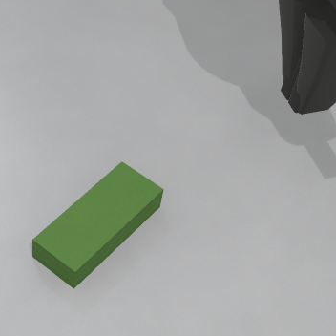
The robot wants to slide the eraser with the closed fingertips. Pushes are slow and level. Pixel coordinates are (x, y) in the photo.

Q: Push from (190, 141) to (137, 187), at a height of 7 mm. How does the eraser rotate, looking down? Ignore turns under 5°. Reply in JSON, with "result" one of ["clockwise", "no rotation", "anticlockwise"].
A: {"result": "no rotation"}
